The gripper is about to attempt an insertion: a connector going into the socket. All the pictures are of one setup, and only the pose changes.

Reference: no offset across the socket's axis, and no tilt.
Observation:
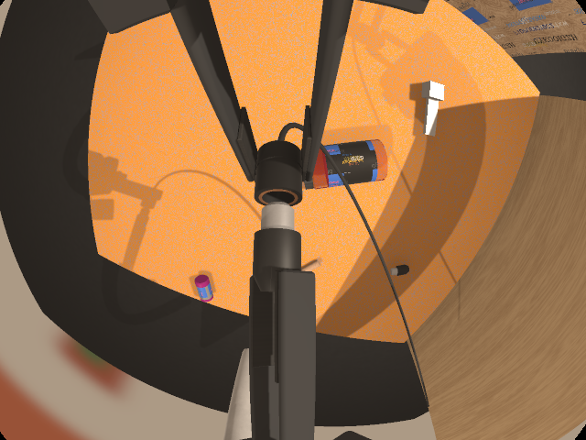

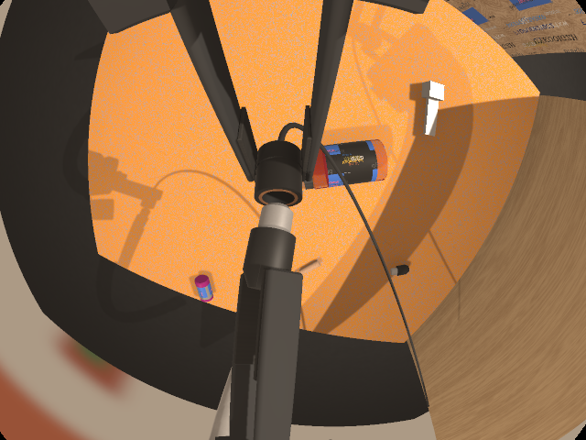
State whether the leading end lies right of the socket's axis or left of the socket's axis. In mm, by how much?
0 mm
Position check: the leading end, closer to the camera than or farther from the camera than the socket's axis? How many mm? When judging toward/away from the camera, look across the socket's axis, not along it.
Farther, 2 mm
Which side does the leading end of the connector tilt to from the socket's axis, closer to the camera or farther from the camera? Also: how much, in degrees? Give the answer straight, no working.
Farther, 2 deg
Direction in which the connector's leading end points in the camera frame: [0.15, -0.91, 0.38]

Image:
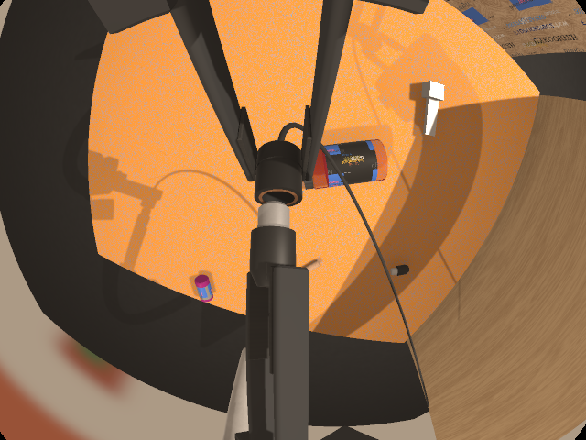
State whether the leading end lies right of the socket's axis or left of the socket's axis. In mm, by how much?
Left, 2 mm
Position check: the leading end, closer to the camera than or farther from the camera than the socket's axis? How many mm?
Farther, 4 mm
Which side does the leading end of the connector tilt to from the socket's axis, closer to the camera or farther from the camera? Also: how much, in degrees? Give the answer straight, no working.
0 deg
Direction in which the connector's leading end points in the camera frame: [0.00, -0.94, 0.34]

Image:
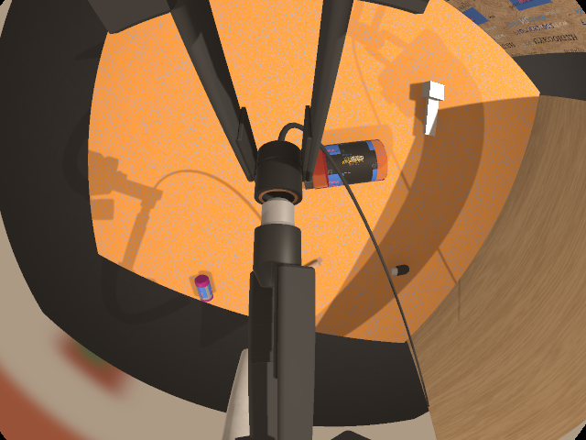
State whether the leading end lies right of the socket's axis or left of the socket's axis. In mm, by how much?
0 mm
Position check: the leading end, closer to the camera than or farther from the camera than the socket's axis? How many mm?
0 mm
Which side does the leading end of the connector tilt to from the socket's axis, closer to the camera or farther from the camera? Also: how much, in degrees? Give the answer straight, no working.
0 deg
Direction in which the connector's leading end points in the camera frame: [0.00, -0.94, 0.35]

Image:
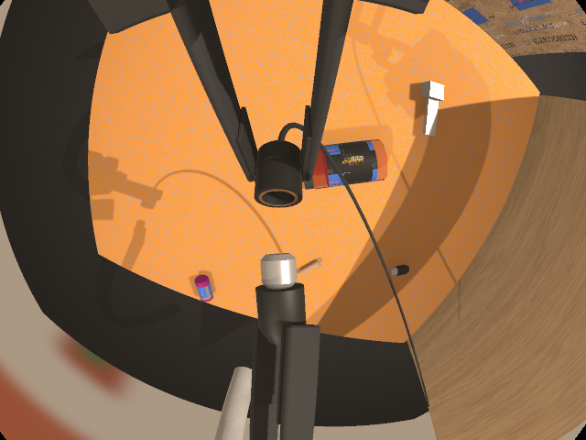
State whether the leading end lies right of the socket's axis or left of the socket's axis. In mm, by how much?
0 mm
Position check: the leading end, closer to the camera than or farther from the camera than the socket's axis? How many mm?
Closer, 2 mm
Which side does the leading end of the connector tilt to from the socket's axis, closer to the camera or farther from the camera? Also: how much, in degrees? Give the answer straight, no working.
Closer, 14 deg
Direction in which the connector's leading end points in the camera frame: [-0.06, -0.99, 0.10]

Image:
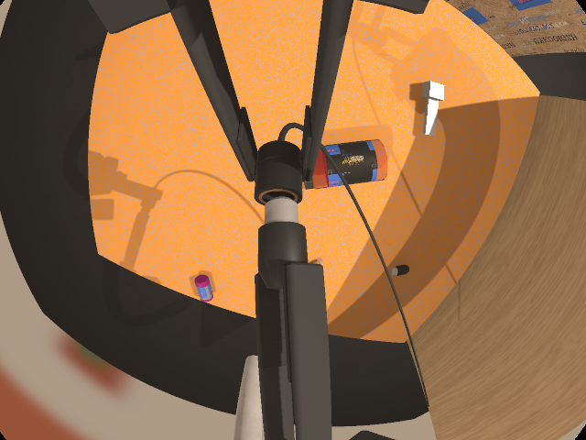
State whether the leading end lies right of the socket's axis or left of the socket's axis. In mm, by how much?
Right, 1 mm
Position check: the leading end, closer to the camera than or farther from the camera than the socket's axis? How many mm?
Closer, 1 mm
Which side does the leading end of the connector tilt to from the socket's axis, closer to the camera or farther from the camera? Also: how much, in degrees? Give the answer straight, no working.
Farther, 4 deg
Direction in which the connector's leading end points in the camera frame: [-0.04, -0.91, 0.40]
